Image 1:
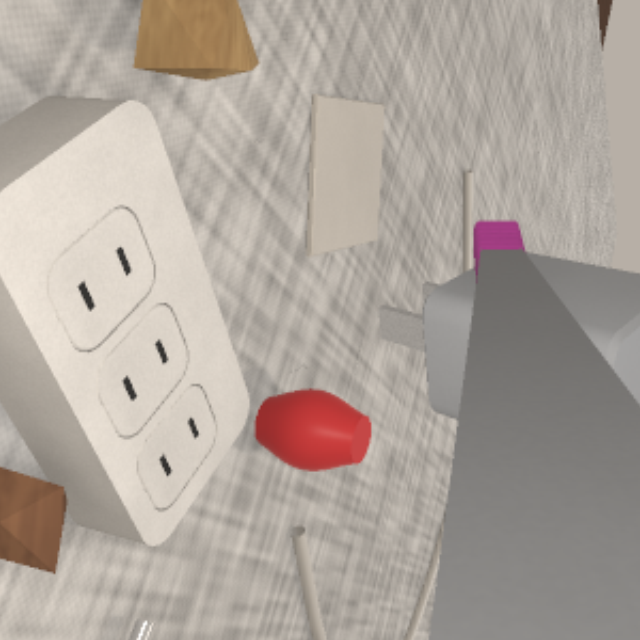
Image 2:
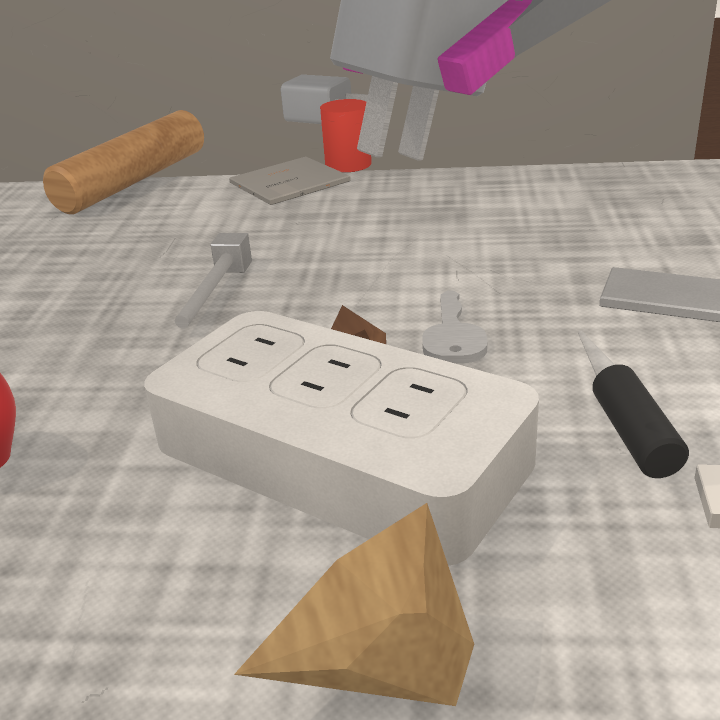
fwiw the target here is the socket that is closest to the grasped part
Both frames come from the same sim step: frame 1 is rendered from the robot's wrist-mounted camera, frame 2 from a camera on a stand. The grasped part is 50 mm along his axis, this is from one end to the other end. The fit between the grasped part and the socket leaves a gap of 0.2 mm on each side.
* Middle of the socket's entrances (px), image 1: (105, 278)
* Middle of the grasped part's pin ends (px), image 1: (403, 309)
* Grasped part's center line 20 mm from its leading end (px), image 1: (491, 332)
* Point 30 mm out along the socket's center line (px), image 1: (227, 296)
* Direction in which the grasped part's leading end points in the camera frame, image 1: [-0.78, -0.20, 0.59]
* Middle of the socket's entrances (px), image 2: (409, 400)
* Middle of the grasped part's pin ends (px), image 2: (390, 155)
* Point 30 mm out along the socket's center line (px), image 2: (405, 297)
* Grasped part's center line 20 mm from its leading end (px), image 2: (411, 59)
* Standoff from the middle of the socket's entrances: 66.3 mm
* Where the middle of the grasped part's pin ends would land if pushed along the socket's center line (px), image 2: (401, 408)
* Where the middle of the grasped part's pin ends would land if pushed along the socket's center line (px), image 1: (117, 267)
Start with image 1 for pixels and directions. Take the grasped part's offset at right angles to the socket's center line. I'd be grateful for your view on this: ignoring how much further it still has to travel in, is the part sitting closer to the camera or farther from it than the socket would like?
farther
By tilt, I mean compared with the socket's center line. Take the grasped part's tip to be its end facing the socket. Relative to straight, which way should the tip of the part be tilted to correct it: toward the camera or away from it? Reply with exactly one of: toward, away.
toward
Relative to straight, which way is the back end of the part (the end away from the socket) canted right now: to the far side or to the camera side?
Camera side
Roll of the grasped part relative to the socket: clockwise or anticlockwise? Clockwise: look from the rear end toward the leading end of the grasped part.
Clockwise
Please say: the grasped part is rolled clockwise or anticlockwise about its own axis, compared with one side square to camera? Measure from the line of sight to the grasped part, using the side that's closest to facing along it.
Anticlockwise
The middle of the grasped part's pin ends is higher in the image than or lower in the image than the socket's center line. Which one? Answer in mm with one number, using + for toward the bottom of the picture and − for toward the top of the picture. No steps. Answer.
-2.6
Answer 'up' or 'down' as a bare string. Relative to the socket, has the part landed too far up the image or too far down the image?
up
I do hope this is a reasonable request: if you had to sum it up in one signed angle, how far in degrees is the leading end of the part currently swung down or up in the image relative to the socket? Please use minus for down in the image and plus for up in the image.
+6°
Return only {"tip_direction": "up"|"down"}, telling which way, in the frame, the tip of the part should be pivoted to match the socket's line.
{"tip_direction": "down"}
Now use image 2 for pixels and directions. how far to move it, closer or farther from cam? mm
farther, 3.3 mm
